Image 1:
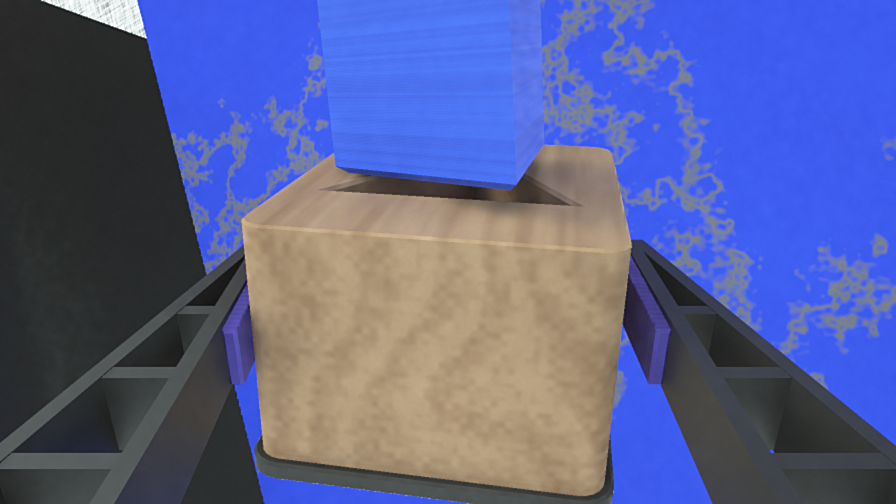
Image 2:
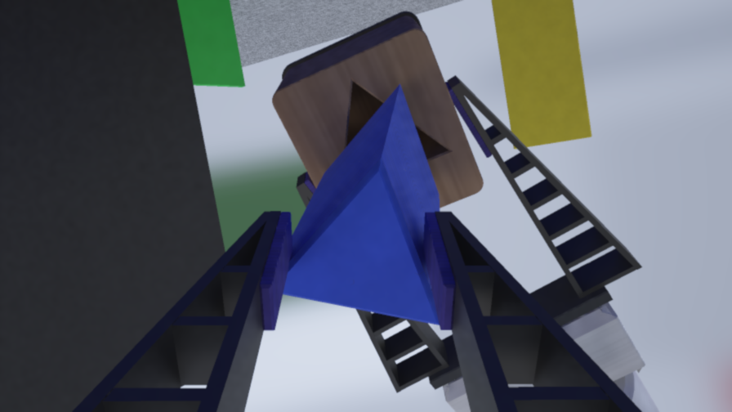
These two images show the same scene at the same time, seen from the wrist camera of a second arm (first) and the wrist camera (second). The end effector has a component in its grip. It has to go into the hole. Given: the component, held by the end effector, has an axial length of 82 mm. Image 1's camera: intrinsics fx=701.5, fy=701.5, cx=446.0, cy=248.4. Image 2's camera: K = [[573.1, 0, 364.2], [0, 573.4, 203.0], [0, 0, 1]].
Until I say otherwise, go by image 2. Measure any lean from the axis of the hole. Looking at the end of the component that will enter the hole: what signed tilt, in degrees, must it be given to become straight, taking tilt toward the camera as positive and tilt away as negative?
3°
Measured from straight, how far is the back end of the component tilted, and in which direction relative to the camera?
3°, toward the camera
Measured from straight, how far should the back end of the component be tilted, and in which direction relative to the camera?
3°, away from the camera
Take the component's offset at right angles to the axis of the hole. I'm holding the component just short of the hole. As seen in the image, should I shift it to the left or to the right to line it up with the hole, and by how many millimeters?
To the left, 1.9 mm
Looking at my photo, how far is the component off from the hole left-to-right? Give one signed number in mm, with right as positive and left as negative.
+1.9 mm
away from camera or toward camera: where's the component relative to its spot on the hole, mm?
away from camera, 2.0 mm
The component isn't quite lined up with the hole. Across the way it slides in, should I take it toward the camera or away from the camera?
toward
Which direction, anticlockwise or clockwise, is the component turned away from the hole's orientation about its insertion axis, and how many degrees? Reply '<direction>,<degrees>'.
clockwise,33
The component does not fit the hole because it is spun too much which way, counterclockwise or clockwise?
clockwise
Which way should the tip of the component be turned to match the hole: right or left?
Left
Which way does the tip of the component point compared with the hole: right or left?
Right
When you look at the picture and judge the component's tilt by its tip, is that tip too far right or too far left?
The tip is too far right.
